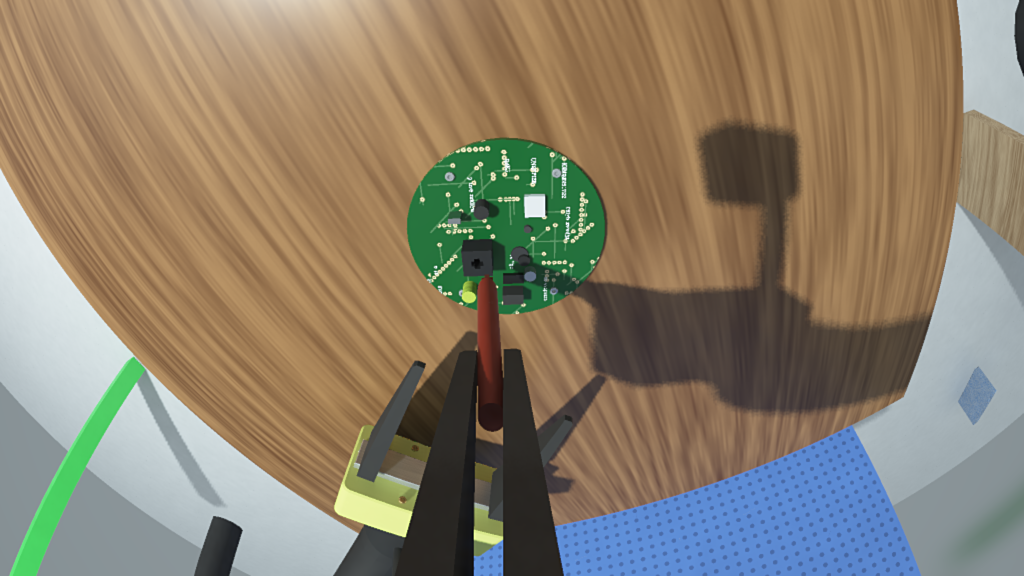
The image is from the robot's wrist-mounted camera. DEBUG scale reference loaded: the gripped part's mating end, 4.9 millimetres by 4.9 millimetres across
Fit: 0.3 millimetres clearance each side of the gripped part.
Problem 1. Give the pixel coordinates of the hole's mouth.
[477, 263]

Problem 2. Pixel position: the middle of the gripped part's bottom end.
[487, 279]

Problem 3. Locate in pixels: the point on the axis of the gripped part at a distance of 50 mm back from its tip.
[489, 354]

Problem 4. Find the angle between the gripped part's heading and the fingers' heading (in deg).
3 degrees

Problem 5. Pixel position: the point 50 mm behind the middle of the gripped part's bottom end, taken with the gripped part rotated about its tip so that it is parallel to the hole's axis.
[480, 365]

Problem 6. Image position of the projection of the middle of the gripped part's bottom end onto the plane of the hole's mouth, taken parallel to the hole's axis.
[488, 263]

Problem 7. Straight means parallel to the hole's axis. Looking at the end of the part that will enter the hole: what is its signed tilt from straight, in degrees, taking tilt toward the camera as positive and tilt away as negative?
-6°

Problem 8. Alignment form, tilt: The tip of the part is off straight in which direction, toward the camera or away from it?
The tip is off straight by 6° away from the camera.

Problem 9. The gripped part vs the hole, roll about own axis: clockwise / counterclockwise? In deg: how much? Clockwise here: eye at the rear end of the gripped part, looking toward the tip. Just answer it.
Counterclockwise, 1 degree
